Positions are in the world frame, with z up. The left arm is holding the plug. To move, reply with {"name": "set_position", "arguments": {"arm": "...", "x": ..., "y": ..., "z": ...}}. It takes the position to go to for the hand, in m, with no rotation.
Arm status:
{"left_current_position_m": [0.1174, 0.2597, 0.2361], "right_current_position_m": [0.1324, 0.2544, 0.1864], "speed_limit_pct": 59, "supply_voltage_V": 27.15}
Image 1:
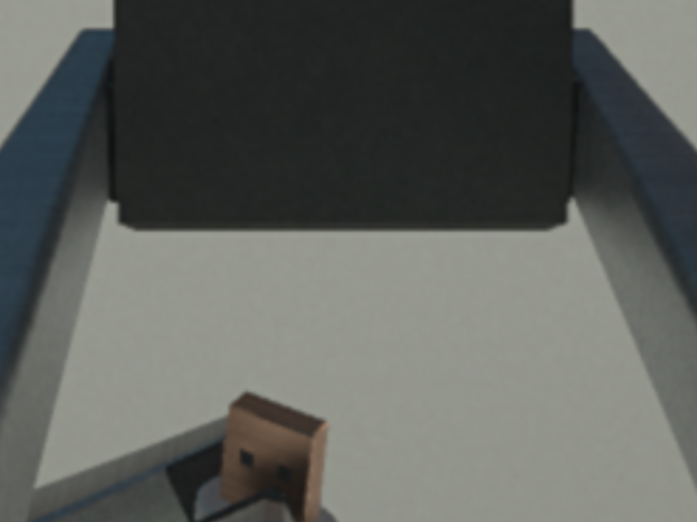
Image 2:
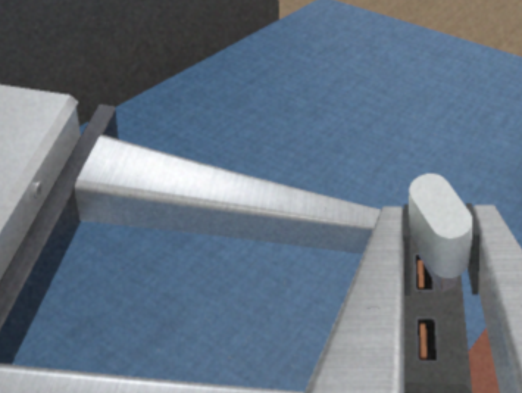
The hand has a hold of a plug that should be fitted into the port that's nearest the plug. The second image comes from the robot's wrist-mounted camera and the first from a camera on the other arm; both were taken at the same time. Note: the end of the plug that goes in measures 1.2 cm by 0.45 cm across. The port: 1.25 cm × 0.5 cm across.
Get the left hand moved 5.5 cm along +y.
{"name": "set_position", "arguments": {"arm": "left", "x": 0.1174, "y": 0.3147, "z": 0.2361}}
